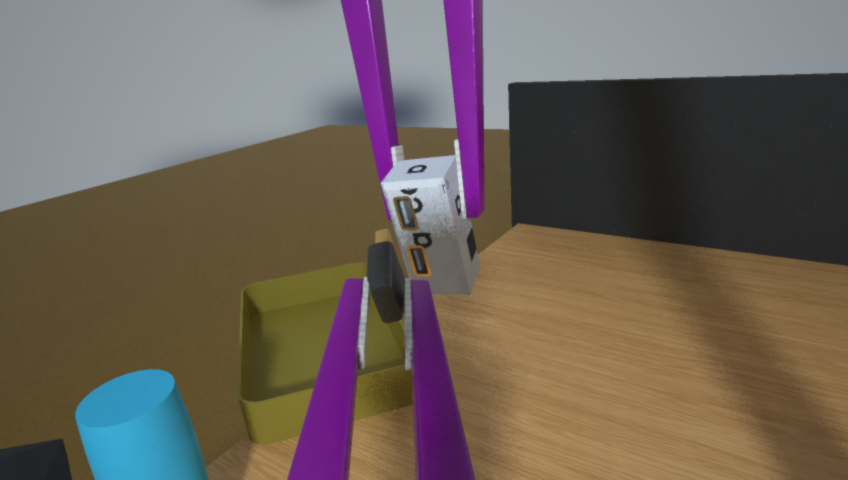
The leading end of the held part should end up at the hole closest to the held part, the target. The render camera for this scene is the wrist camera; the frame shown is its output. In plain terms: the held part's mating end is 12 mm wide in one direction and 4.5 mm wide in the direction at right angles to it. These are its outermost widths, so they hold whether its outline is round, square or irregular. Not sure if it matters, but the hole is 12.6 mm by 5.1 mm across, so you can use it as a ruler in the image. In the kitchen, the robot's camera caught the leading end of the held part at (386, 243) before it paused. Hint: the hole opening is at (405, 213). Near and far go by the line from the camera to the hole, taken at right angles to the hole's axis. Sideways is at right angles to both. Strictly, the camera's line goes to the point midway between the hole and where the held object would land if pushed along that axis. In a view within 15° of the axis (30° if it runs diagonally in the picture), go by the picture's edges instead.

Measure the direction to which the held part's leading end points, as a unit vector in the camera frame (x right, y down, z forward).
[-0.06, -0.57, 0.82]
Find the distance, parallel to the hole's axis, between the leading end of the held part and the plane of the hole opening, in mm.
21.0 mm
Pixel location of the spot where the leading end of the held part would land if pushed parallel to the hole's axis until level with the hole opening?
(405, 213)
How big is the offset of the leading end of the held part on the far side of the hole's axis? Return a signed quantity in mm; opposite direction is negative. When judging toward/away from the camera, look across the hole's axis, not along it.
-0.1
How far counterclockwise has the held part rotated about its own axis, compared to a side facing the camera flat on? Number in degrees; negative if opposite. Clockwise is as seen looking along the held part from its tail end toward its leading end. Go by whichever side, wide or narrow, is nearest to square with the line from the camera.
16
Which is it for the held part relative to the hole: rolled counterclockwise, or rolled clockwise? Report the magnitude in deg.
0 degrees
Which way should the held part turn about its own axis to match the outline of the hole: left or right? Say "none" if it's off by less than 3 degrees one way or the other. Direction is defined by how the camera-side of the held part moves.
none
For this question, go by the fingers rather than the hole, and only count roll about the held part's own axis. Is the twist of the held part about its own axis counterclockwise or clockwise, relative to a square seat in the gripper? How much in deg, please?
Counterclockwise, 17 degrees
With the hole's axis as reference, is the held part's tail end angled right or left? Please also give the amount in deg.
Right, 18 degrees
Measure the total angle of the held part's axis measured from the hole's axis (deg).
20 degrees
